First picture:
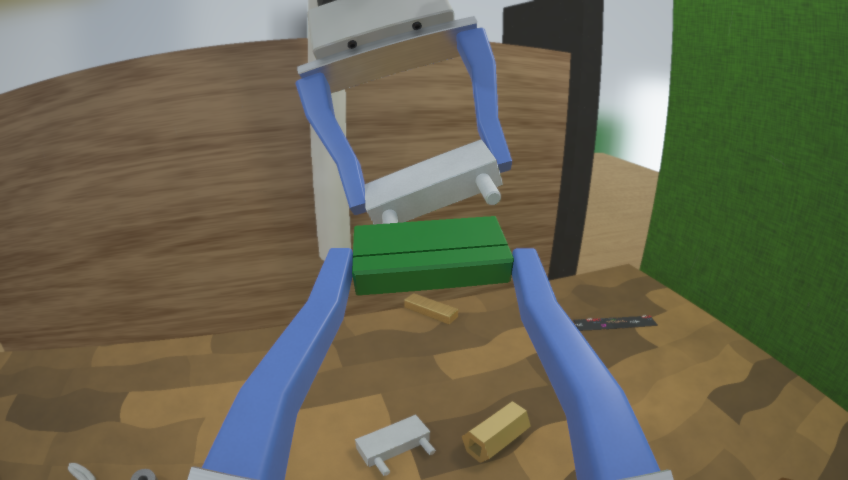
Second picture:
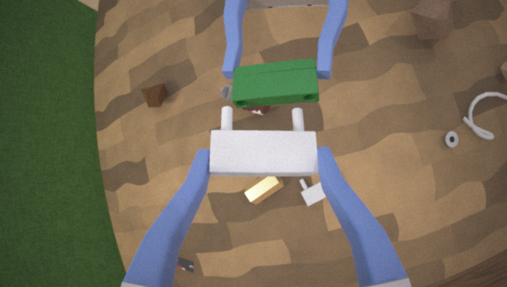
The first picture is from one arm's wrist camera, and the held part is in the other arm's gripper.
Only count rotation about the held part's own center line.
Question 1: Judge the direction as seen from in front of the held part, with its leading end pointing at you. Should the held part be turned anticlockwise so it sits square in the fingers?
no
